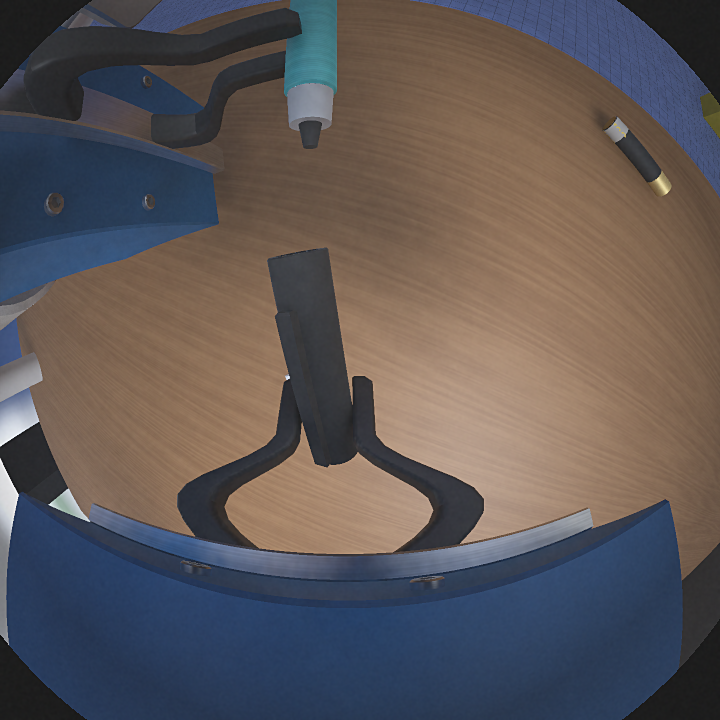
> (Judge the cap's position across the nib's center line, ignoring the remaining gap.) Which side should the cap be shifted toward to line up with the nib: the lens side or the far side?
the lens side
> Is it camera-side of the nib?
No.
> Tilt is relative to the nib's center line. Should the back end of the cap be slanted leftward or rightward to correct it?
It should be slanted leftward.
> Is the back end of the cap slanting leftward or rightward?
It slants rightward.
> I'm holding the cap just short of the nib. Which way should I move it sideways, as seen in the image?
Right.
